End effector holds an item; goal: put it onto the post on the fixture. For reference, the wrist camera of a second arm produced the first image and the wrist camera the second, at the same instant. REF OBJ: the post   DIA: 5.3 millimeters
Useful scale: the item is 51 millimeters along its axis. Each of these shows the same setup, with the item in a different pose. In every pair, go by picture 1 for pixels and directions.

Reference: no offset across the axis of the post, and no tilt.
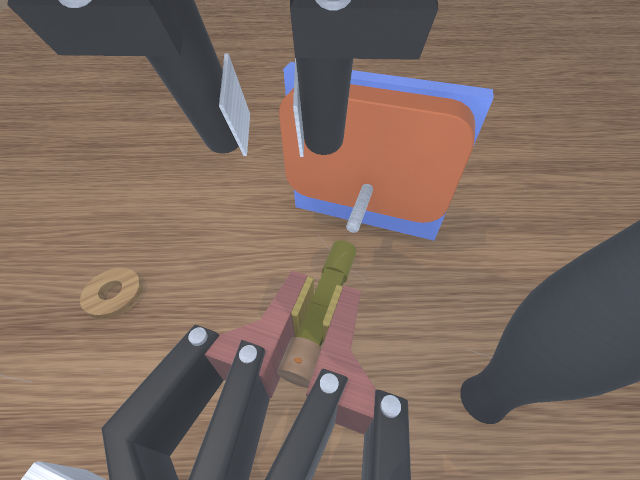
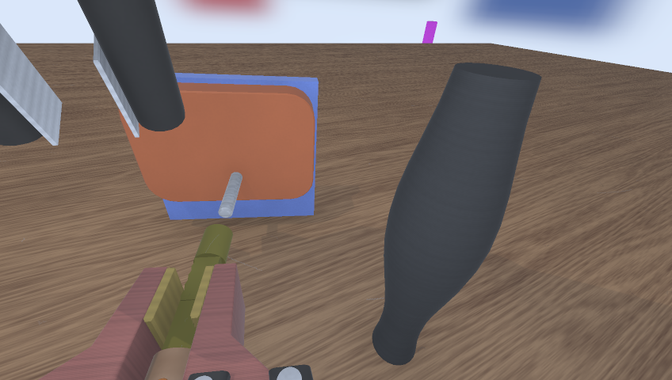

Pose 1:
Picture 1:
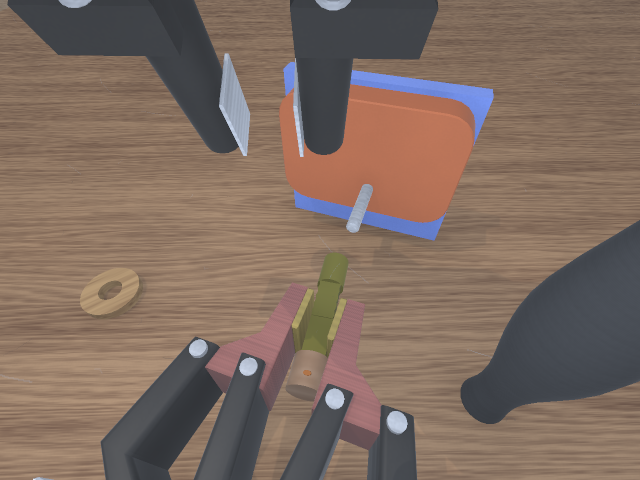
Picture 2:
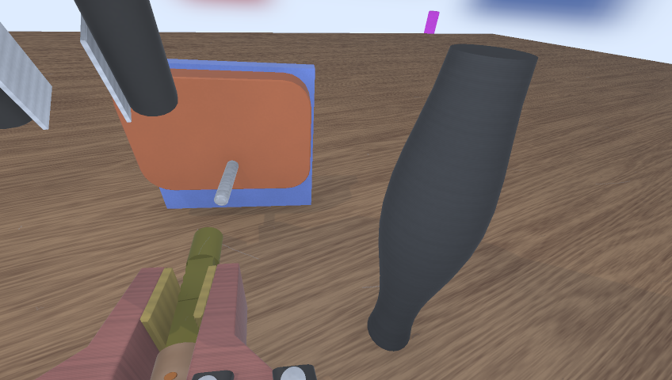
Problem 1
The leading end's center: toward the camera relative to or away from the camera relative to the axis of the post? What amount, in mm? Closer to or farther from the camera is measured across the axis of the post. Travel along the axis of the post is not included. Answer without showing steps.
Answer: Away, 5.3 mm

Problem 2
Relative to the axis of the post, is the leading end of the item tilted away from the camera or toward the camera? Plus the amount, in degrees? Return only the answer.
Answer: Away, 6°

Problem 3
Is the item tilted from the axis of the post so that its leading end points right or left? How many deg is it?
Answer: Left, 6°

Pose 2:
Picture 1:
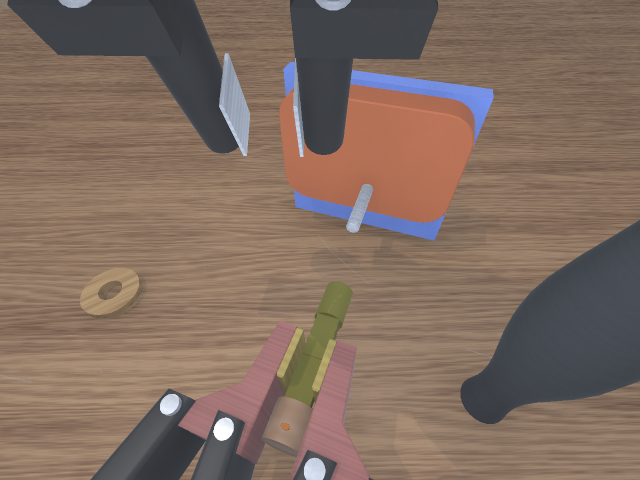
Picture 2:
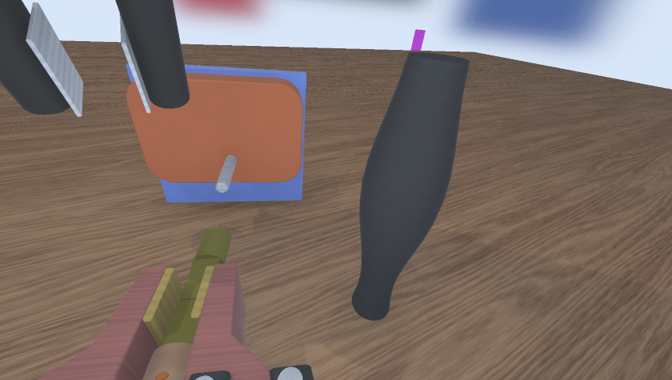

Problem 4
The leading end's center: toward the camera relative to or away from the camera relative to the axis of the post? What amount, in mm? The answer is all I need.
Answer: Away, 2.1 mm

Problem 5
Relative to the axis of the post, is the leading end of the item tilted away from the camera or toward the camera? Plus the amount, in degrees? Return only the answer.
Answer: Away, 4°

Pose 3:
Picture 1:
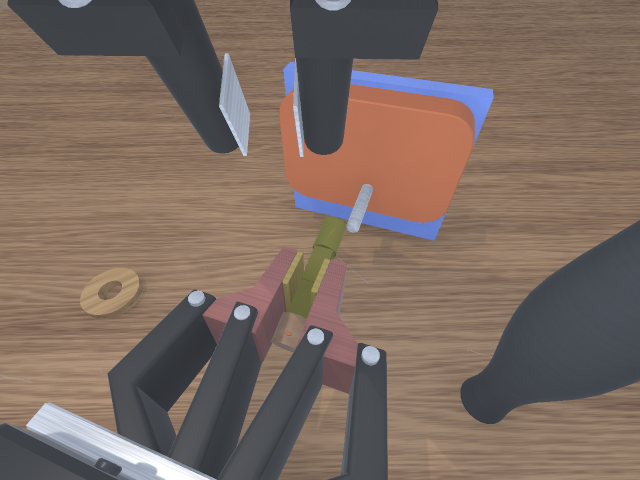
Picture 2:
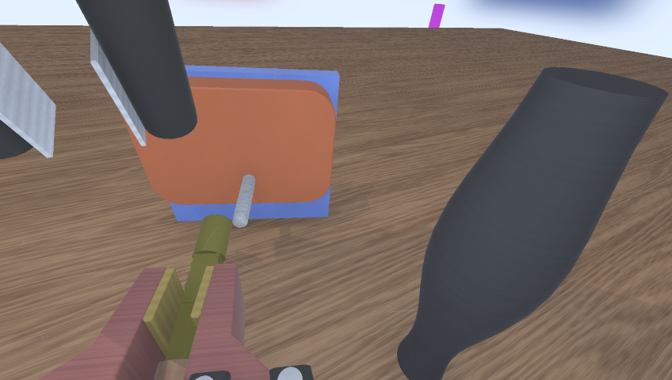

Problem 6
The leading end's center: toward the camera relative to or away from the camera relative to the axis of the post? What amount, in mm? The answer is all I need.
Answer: Toward, 1.0 mm

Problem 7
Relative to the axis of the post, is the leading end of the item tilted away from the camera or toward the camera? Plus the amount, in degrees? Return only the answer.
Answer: Toward, 11°

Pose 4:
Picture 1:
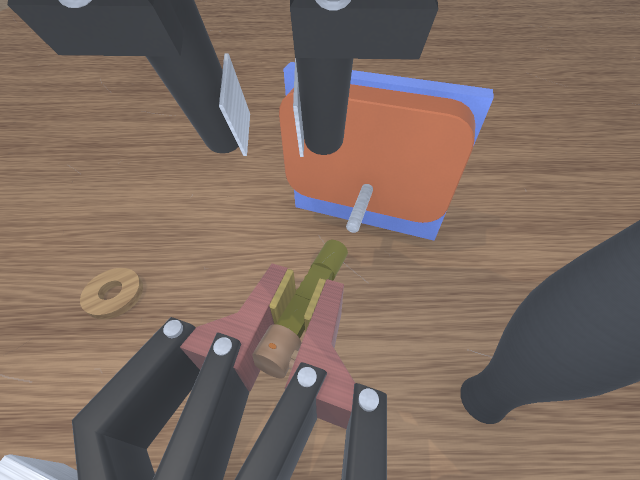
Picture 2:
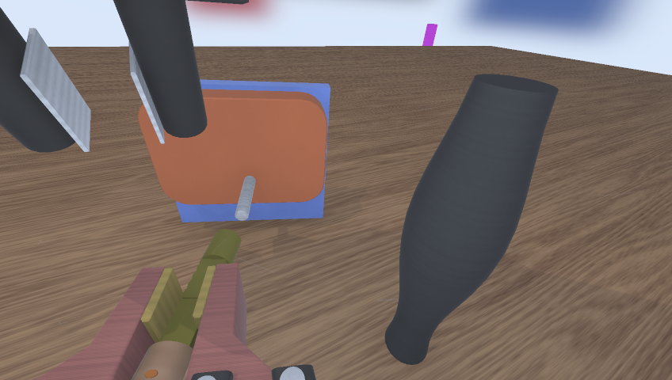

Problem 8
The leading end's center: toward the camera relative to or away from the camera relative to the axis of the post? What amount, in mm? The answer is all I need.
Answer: Away, 0.8 mm

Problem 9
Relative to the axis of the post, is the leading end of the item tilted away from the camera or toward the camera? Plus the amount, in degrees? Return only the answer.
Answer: Away, 5°

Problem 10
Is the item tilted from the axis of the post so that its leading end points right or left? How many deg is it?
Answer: Right, 6°

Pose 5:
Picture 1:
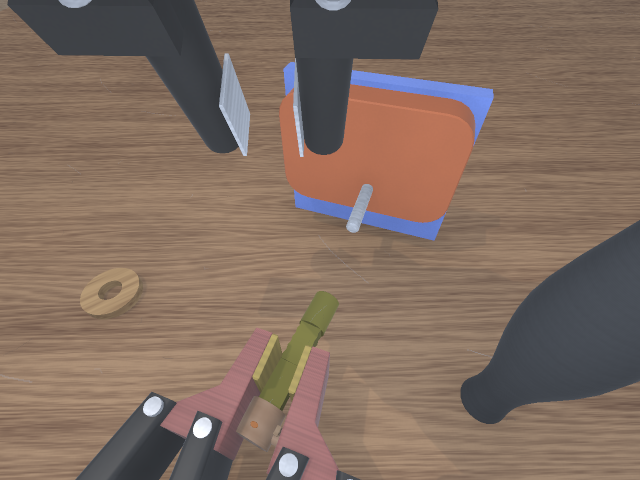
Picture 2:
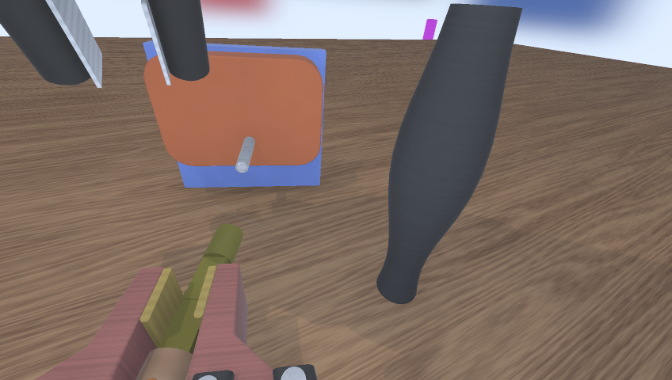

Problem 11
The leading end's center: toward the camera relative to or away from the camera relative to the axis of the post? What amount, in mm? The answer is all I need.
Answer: Away, 10.2 mm

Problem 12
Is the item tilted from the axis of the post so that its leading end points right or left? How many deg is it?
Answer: Right, 7°
